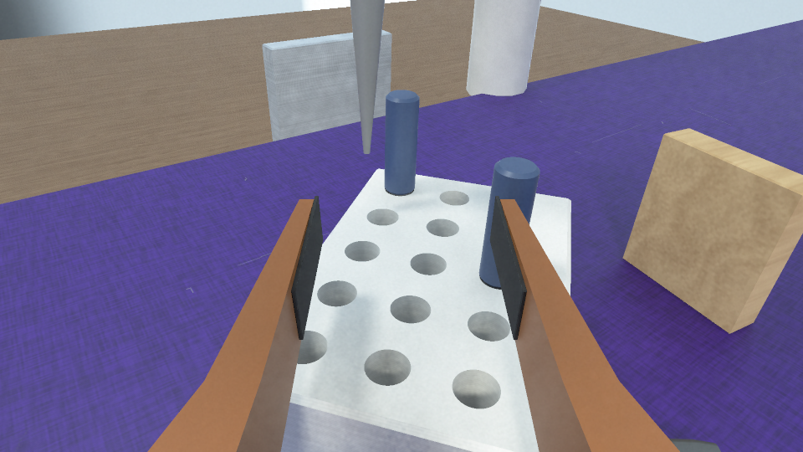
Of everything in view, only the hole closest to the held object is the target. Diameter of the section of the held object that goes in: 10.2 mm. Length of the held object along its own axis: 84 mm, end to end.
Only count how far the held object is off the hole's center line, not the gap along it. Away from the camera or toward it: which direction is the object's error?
Away from the camera.
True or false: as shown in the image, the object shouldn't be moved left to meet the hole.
True
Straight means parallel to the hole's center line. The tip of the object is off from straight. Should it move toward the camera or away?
away
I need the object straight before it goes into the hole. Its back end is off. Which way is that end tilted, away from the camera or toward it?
Away from the camera.
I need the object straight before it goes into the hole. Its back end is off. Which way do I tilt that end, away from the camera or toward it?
Toward the camera.
